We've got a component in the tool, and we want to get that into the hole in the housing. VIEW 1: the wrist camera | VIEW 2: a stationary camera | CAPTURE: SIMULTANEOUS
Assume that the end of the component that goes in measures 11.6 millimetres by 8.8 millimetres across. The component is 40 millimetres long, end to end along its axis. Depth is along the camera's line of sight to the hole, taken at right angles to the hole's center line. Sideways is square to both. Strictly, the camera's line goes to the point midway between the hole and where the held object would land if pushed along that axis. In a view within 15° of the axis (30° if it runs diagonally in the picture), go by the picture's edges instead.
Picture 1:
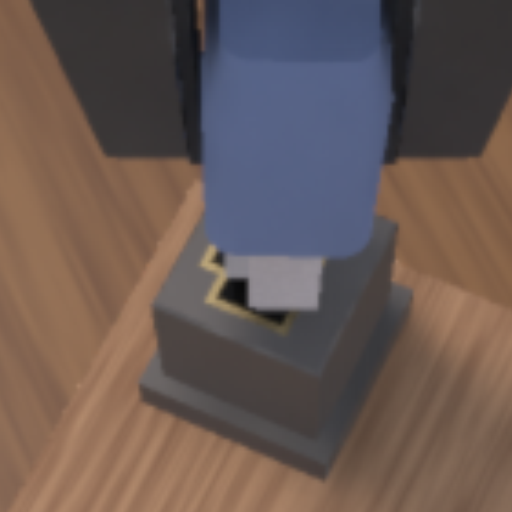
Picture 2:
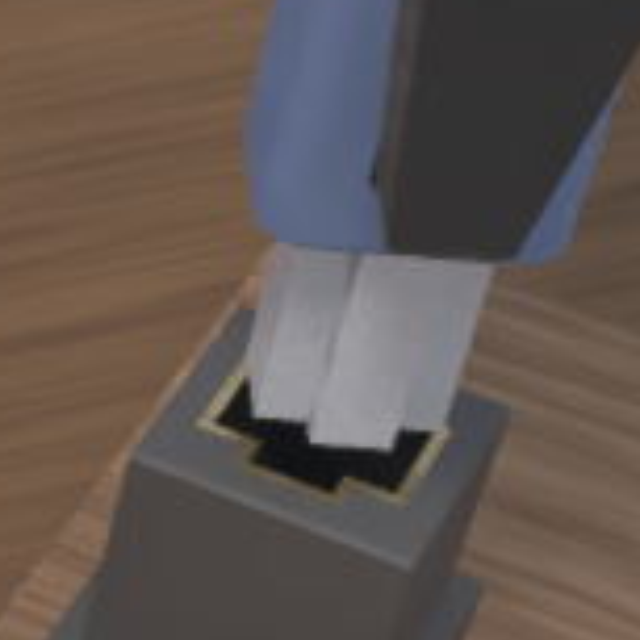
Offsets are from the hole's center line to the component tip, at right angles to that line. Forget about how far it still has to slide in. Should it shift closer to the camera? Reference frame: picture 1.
No

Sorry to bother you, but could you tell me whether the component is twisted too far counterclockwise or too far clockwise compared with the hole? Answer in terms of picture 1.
Counterclockwise

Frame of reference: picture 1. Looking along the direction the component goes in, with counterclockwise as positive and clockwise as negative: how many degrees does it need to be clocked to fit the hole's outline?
-25°

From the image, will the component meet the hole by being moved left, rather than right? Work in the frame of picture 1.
Yes

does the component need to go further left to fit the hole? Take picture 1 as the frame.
yes

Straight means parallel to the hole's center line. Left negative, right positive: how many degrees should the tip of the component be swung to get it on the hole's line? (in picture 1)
2°

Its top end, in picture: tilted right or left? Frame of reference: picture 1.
right

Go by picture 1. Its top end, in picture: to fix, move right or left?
left
